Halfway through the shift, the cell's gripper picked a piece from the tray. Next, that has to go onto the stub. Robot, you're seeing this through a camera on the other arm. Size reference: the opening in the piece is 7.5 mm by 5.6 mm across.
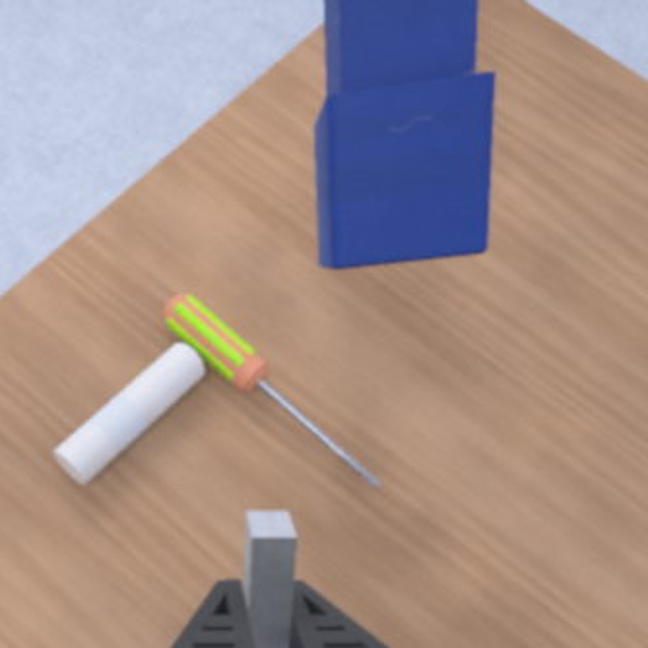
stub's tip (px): [270, 524]
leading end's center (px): [393, 261]
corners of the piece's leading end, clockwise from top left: [318, 267], [443, 253], [490, 253], [331, 270]
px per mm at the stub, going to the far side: 3.7
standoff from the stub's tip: 2.91 cm
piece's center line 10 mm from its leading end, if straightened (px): [408, 130]
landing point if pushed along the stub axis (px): [358, 557]
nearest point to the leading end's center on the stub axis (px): [285, 256]
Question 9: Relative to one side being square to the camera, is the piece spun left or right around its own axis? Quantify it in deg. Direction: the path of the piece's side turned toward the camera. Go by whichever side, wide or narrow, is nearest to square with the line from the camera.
10° right
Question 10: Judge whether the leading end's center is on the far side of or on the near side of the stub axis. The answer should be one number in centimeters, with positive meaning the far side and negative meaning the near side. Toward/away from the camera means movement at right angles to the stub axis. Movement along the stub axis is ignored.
-0.62
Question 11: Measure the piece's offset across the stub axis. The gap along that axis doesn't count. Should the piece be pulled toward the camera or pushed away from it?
pushed
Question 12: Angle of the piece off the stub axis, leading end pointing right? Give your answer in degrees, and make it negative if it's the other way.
7
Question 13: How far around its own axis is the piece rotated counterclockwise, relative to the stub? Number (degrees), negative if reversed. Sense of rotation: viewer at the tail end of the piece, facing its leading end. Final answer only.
-7
